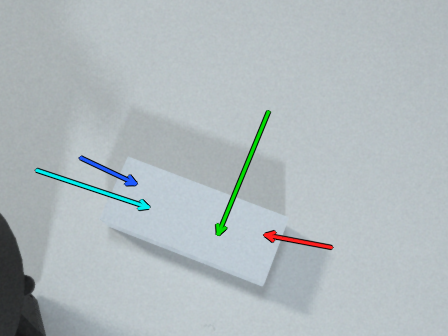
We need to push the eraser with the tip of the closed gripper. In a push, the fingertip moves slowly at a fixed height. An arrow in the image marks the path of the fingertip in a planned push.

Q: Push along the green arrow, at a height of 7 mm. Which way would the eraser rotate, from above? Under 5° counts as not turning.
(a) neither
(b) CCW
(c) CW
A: c
